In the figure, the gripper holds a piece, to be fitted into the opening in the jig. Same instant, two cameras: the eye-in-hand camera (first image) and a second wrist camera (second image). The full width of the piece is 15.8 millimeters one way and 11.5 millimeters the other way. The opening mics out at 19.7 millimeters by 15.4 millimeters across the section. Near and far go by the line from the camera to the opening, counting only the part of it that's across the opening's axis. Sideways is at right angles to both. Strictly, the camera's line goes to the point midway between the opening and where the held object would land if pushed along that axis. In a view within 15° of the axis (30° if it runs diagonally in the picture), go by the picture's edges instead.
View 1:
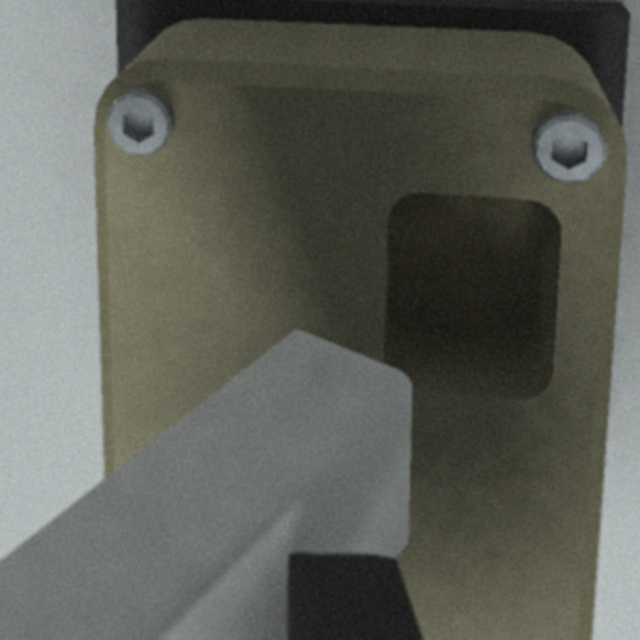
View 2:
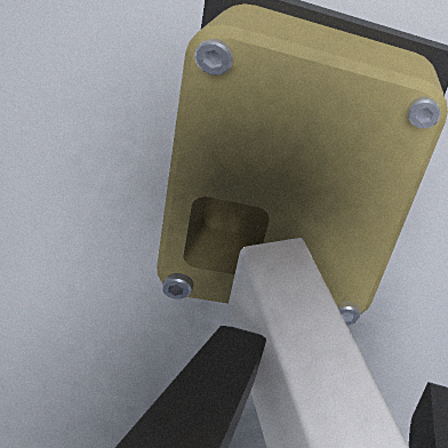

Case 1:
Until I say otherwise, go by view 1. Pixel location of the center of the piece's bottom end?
(350, 434)
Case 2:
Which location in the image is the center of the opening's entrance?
(470, 297)
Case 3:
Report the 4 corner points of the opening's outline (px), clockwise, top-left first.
(388, 190), (563, 201), (551, 402), (382, 386)
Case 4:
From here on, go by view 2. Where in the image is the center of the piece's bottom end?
(265, 273)
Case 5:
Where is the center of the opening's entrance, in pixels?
(225, 238)
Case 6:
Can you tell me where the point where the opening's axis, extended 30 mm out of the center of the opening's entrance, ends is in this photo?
(167, 377)
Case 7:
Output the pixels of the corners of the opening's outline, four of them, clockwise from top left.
(193, 193), (271, 209), (254, 277), (181, 265)
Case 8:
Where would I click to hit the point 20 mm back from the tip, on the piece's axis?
(303, 370)
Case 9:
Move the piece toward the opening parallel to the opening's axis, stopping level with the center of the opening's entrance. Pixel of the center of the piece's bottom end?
(278, 225)
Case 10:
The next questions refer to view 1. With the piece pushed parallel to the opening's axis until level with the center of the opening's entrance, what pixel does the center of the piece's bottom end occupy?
(360, 347)
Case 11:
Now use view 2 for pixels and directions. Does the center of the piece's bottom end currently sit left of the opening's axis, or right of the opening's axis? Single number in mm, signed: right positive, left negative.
9.3
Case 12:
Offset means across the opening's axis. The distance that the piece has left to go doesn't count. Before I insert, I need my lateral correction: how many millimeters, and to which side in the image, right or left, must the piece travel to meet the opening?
9.3 mm, left
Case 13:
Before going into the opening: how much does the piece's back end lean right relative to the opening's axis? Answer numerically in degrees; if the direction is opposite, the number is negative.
27.6
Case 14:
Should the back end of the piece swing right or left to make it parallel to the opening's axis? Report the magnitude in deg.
27.6 degrees left
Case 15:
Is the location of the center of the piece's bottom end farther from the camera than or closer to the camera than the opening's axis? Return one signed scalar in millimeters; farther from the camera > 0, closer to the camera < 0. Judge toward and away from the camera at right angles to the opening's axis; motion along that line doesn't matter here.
-6.8
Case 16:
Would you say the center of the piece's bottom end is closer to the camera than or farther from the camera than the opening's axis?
Closer
